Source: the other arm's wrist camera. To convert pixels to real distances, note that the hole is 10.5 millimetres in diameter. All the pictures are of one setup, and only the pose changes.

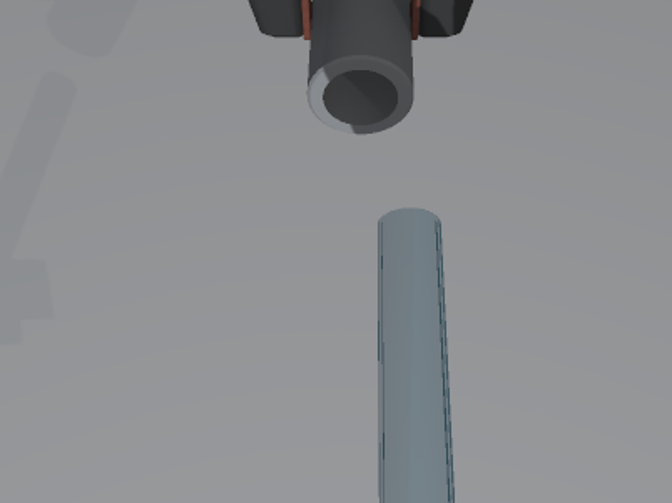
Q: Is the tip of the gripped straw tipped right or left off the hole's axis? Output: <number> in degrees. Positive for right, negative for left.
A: 0
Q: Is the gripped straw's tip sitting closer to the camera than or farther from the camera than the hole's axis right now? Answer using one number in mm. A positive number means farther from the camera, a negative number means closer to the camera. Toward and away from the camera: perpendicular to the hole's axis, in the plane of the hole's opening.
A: -3.4
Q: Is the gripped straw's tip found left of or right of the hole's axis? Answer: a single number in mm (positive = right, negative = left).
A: +6.0
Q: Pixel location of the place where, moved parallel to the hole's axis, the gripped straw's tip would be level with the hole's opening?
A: [404, 79]

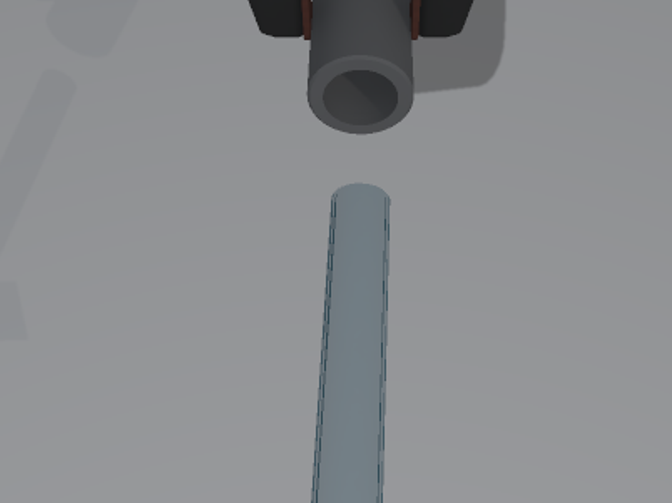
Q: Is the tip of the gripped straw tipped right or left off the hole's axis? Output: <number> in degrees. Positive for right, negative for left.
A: +2
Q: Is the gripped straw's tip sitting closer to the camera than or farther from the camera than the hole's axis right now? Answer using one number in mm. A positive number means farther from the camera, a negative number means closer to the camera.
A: +1.6
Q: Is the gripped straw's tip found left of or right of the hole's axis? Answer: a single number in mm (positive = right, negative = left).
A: +0.1
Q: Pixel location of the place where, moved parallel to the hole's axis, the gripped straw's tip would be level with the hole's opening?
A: [361, 106]

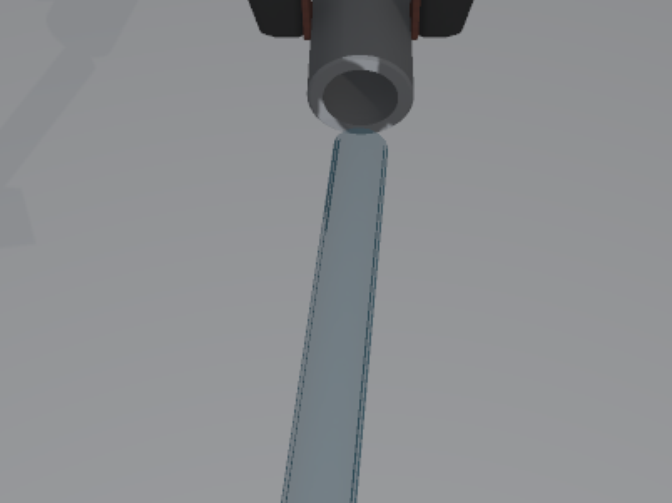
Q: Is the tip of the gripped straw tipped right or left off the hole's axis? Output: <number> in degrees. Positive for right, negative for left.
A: +4
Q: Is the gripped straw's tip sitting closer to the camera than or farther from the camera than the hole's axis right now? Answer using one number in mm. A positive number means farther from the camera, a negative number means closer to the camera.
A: +3.4
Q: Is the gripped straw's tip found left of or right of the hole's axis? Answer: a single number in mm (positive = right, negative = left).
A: +0.1
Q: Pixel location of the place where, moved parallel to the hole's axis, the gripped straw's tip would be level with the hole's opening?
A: [361, 116]

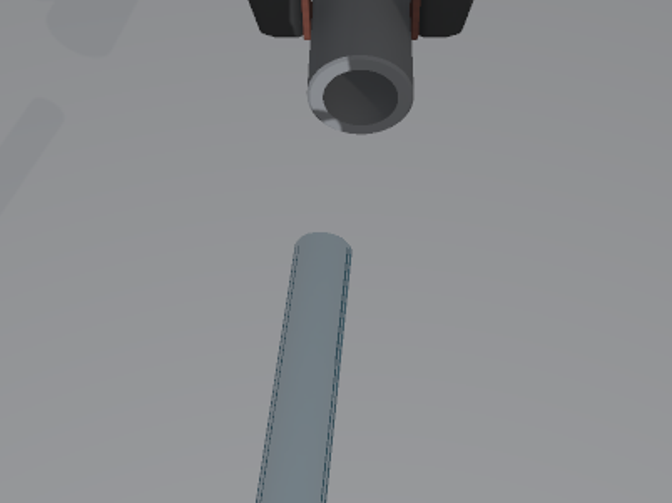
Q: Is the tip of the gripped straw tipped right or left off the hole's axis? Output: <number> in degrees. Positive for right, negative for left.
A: +4
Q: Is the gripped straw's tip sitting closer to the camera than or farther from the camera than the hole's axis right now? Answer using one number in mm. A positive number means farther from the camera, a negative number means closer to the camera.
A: +7.4
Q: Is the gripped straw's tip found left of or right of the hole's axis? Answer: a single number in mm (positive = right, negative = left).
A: -4.5
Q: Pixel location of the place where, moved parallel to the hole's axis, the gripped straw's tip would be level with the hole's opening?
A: [327, 135]

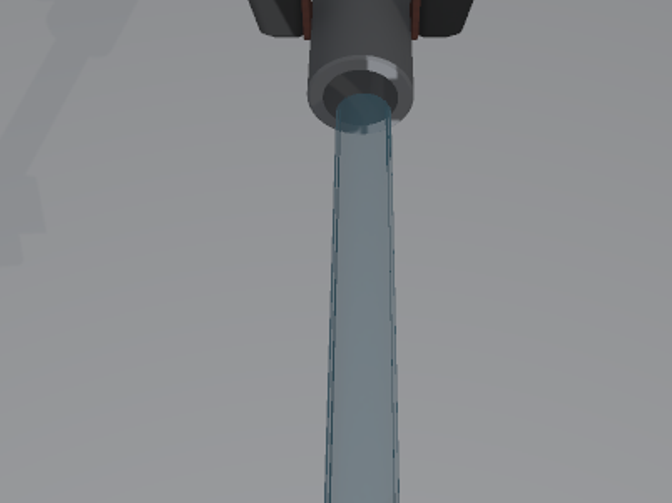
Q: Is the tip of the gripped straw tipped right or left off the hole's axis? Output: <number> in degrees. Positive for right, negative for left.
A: 0
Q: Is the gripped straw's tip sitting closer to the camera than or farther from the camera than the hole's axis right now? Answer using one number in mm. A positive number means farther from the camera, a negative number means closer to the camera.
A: 0.0
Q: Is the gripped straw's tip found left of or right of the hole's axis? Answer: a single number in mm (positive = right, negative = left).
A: +0.4
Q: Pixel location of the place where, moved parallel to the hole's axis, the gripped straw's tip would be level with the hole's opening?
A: [363, 98]
